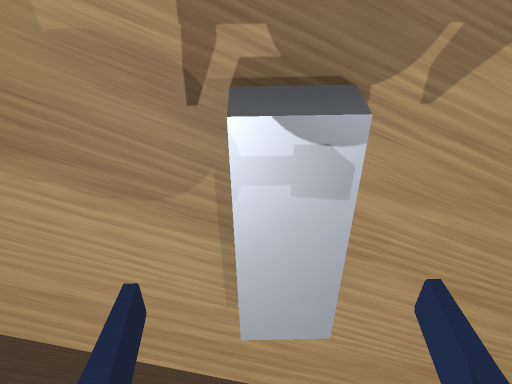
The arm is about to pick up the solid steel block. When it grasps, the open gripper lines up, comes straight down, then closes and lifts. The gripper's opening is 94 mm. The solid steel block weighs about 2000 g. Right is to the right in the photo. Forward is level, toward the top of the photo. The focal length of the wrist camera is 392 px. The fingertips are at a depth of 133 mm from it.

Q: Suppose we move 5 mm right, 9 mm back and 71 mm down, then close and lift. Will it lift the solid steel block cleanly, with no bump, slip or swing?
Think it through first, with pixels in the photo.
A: Open fingertips: (186, 190) and (375, 188)
Their height above the table: 14 mm
Way in: clear.
The fingers overlap it by 14 mm from their tips.
Width at the pads: 58 mm
Once gripped, the pads press on it head-on.
Weight: about 2000 g
Center of mass: (288, 234), 31 mm horizontally from the middle of where it's gripped
That's more twist than the pads can resist.
Answer: No

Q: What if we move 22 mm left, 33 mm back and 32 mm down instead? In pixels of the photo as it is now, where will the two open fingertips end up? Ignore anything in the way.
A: (122, 284) and (329, 281)

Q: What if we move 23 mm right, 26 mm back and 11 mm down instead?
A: (216, 313) and (449, 310)
